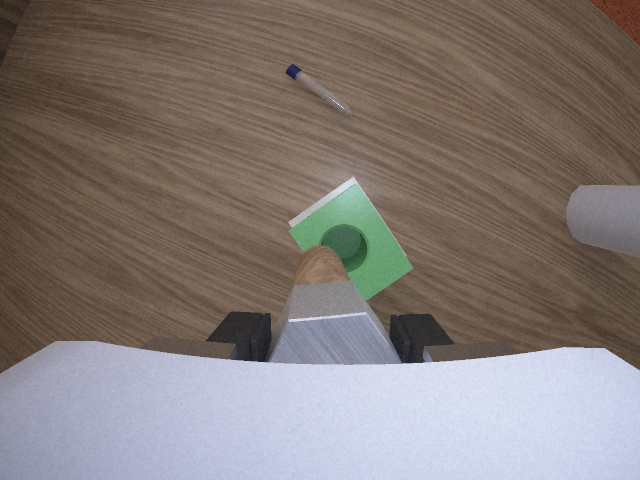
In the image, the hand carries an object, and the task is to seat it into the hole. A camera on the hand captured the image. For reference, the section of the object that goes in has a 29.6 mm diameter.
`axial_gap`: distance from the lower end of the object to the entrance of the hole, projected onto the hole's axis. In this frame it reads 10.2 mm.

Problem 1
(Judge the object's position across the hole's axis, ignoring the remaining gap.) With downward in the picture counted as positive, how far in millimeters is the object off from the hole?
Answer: +9.6 mm
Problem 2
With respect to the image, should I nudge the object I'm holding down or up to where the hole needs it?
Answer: up
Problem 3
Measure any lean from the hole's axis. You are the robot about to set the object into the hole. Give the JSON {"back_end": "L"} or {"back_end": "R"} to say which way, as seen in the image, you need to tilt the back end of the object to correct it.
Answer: {"back_end": "L"}
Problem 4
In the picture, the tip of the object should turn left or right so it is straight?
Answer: right
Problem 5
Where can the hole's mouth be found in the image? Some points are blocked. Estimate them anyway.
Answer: (343, 250)
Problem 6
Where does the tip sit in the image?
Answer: (319, 267)
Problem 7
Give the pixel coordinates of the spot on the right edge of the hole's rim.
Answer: (367, 250)
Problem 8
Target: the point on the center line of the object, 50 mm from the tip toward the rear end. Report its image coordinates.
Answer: (322, 288)
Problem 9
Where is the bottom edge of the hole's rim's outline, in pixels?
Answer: (343, 273)
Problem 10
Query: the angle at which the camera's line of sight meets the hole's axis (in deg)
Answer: 10 degrees
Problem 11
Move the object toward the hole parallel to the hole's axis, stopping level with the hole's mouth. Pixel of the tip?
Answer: (320, 264)
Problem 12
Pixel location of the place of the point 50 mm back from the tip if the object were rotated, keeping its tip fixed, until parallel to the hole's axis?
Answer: (315, 288)
